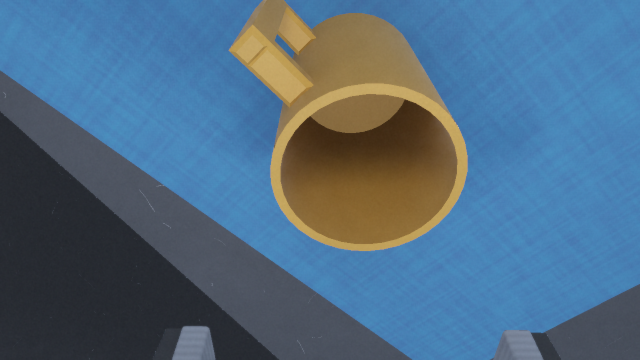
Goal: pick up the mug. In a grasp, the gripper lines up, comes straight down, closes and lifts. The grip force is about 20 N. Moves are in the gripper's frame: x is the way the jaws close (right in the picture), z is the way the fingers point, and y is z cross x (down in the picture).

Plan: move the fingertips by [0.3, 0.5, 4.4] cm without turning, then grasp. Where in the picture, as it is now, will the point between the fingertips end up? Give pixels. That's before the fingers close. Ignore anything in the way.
[353, 257]

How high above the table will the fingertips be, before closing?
10.9 cm

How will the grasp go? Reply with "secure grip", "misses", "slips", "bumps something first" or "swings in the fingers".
misses
